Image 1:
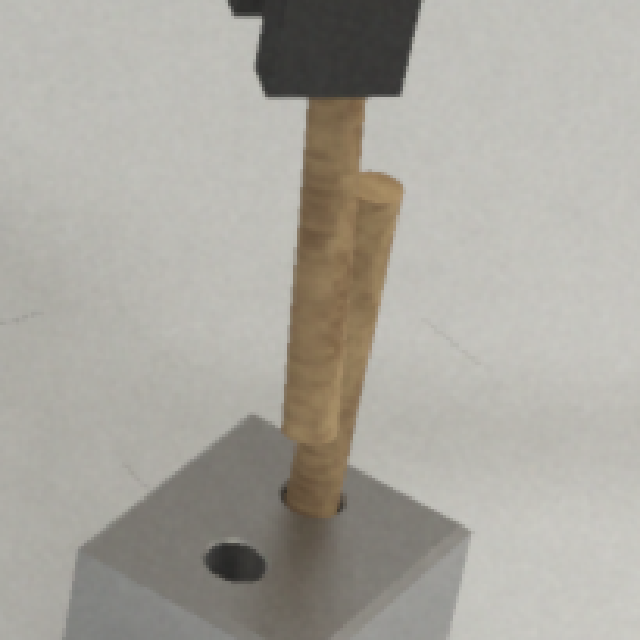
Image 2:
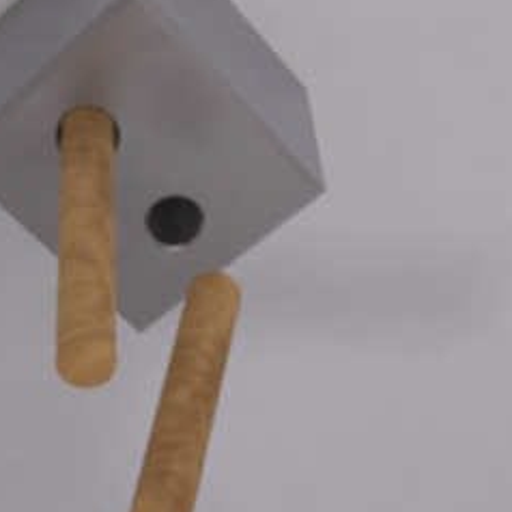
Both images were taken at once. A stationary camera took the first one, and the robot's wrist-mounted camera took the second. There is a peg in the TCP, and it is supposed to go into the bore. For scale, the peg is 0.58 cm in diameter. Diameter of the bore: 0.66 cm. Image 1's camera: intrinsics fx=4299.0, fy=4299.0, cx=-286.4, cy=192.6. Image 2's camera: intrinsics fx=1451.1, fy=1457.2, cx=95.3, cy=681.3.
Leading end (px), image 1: (309, 431)
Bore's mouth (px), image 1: (236, 560)
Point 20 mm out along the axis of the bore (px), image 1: (264, 412)
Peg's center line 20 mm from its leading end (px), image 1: (323, 255)
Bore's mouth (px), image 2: (174, 223)
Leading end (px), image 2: (214, 294)
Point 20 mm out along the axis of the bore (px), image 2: (181, 325)
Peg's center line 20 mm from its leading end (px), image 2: (184, 417)
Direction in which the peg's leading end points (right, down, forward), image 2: [0.20, -0.77, 0.61]
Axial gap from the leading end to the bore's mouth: 20.0 mm
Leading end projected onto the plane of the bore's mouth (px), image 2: (205, 192)
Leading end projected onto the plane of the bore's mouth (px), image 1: (279, 580)
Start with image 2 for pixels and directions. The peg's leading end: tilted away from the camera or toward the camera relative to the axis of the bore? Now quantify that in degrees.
1 deg toward
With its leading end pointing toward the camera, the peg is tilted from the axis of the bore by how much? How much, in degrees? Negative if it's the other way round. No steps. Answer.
1
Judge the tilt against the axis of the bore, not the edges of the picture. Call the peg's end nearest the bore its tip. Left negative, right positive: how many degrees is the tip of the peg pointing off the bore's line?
12°
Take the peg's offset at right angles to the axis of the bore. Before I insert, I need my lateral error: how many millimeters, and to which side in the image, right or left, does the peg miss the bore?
3.8 mm, right
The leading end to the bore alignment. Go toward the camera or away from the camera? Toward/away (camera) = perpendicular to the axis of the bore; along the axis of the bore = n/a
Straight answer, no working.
Away
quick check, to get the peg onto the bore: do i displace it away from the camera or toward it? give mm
away from the camera, 3.5 mm
